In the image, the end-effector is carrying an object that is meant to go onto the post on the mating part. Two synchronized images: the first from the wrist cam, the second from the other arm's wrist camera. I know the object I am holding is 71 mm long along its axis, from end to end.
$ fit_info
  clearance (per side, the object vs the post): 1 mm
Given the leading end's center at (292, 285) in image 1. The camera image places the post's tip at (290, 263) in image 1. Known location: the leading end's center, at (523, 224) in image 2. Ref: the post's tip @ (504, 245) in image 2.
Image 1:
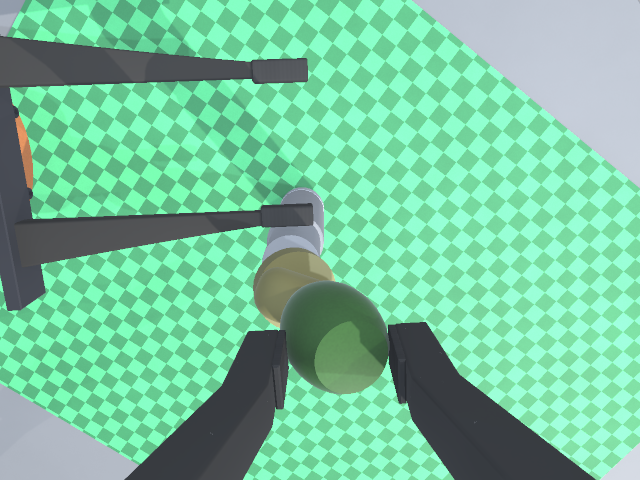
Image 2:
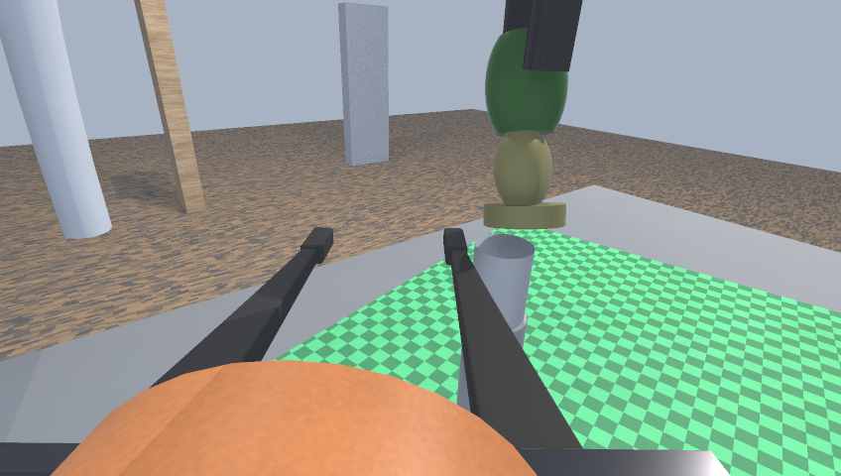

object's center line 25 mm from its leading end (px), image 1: (308, 305)
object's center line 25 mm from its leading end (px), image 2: (524, 161)
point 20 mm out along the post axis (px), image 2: (510, 198)
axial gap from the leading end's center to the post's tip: 0.9 cm
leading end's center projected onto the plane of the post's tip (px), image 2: (520, 245)
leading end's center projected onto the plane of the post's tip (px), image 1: (293, 278)
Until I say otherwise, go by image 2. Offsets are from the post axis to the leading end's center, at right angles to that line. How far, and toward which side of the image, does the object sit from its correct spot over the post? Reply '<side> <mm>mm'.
right 6mm
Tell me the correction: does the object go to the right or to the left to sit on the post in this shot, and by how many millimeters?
To the left, 6 millimeters
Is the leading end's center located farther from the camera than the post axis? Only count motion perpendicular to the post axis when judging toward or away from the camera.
yes
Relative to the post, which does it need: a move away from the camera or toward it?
toward
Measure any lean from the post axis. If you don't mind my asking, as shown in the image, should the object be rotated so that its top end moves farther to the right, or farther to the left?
Its top end should move 7° farther to the right.
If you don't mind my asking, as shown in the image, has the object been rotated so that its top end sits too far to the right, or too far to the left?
Its top end sits 7° too far to the left.
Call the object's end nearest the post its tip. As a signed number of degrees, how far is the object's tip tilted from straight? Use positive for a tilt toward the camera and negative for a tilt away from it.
+16°
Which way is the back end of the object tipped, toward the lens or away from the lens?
Away from the lens
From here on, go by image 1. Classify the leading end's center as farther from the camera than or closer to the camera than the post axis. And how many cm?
0.6 cm farther
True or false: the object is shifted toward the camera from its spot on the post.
False
